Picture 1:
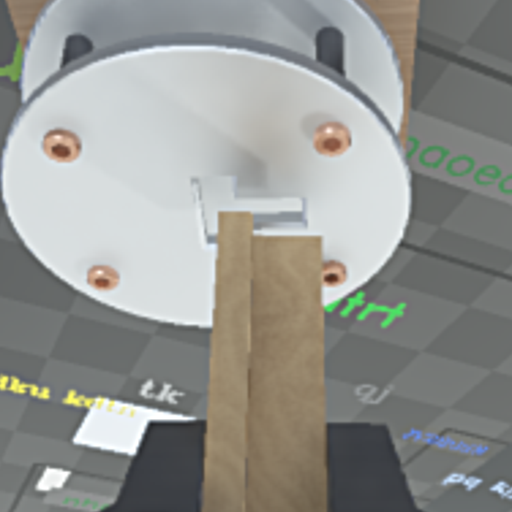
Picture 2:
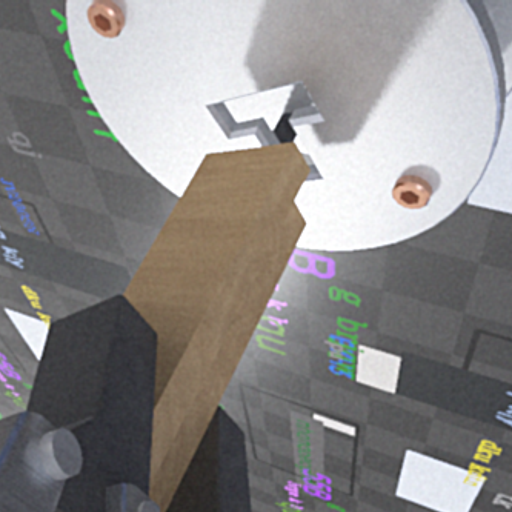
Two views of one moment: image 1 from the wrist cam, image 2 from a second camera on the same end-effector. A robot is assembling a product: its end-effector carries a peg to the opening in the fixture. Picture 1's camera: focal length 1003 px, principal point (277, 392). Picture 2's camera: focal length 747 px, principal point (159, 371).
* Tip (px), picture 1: (270, 246)
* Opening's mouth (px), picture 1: (251, 214)
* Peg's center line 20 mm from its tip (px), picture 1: (268, 341)
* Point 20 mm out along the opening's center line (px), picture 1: (248, 305)
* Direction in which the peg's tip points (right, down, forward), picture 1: [0.01, -0.85, 0.52]
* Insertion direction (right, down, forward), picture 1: [0.01, -0.85, 0.52]
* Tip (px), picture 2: (271, 187)
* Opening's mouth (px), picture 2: (278, 140)
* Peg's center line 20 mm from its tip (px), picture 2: (222, 281)
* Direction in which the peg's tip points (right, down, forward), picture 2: [0.44, -0.82, 0.36]
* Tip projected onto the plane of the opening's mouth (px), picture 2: (288, 155)
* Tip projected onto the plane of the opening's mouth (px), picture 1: (271, 214)
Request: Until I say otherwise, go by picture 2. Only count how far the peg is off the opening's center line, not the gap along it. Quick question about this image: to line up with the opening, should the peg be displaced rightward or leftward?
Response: It should be displaced leftward.
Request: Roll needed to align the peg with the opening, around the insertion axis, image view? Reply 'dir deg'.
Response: ccw 4
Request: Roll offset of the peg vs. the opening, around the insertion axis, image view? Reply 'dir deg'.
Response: cw 4
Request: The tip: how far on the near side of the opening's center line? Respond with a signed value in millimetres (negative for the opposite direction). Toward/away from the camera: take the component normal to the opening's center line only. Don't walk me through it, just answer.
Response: -2.3
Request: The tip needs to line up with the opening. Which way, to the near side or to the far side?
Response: Near side
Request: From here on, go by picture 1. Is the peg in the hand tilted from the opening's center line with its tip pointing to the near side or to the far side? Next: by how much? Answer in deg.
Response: 0°
